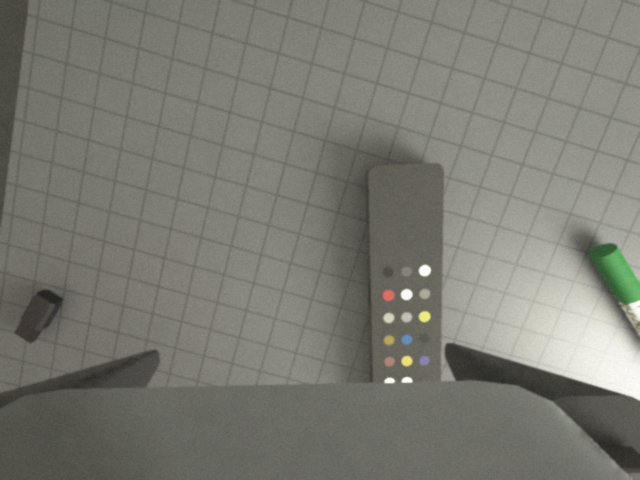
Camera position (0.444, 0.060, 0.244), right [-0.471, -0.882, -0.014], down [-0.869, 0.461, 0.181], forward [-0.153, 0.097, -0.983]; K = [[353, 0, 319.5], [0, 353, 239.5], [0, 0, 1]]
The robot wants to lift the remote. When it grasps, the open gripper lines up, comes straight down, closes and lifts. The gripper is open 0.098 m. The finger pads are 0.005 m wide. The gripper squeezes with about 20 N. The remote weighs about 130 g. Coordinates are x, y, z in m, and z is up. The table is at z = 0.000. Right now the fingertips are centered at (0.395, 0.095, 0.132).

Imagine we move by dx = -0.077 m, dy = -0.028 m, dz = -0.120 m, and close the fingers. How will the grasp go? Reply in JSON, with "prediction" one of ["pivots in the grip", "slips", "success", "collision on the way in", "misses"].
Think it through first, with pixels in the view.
Open fingertips: (330, 343) and (470, 340)
Their height above the table: 0.012 m
Way in: clear.
The fingers overlap it by 0.007 m from their tips.
Width at the pads: 0.046 m
Once gripped, the pads press on it head-on.
Weight: about 130 g
Center of mass: (403, 295), 0.033 m horizontally from the middle of where it's gripped
The pads can hold that.
Answer: {"prediction": "success"}

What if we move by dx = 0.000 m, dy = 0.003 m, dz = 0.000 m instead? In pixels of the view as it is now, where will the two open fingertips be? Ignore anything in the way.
(152, 360) and (436, 353)

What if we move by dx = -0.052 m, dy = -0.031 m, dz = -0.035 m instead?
(312, 382) and (529, 378)
